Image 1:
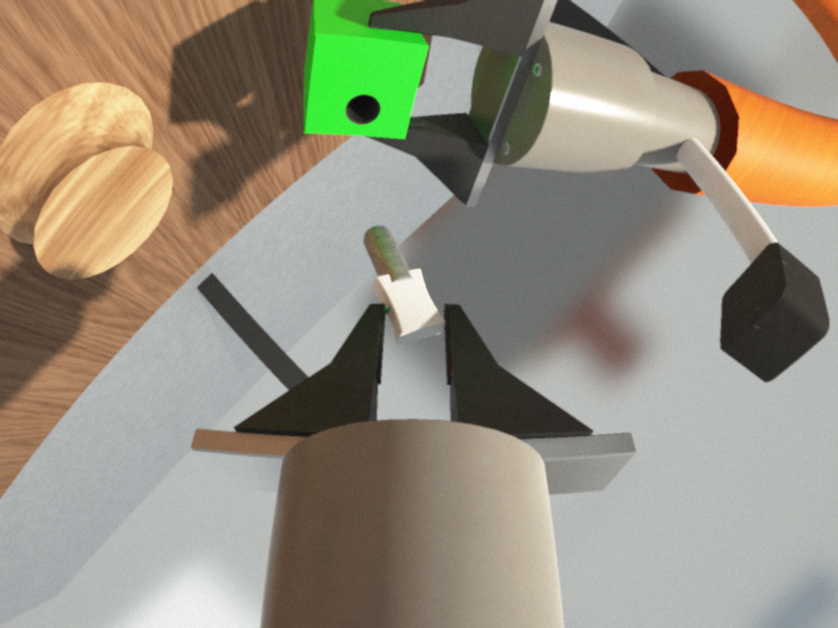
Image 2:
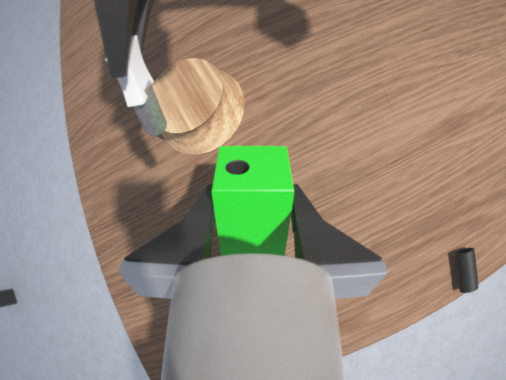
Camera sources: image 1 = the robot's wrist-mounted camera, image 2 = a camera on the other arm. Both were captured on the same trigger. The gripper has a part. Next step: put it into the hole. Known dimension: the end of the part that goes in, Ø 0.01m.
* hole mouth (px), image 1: (362, 109)
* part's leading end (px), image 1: (375, 233)
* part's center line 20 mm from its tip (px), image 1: (397, 280)
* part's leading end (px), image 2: (157, 129)
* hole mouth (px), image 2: (237, 167)
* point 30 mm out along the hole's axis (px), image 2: (235, 109)
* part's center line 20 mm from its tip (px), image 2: (140, 91)
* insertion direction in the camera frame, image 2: [0.00, 0.74, 0.67]
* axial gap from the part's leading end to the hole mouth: 25.4 mm
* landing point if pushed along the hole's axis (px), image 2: (168, 176)
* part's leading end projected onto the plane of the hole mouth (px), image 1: (366, 187)
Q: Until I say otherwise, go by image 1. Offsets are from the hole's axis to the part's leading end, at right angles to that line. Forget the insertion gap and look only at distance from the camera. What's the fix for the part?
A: Move it toward the camera.
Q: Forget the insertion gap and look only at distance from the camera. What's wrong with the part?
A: Too far from the camera.
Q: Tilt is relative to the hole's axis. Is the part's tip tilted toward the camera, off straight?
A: Yes.
